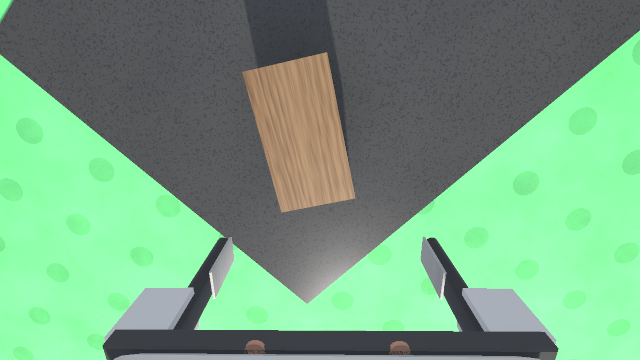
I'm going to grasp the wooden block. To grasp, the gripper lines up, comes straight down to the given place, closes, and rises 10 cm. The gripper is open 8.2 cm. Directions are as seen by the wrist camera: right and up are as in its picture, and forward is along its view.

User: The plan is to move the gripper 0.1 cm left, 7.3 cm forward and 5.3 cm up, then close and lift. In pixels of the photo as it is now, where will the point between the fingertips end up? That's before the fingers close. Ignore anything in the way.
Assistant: (322, 145)

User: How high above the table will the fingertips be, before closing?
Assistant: 3.6 cm

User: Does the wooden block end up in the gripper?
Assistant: Yes.
